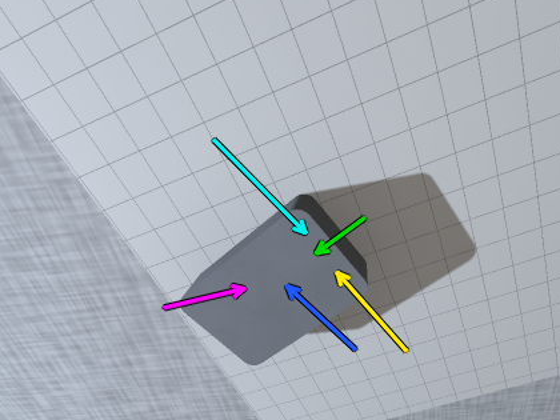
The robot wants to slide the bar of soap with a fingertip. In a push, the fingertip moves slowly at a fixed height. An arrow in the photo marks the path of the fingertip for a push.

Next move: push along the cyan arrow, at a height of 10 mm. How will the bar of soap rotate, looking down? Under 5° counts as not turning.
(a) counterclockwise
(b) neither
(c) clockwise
c
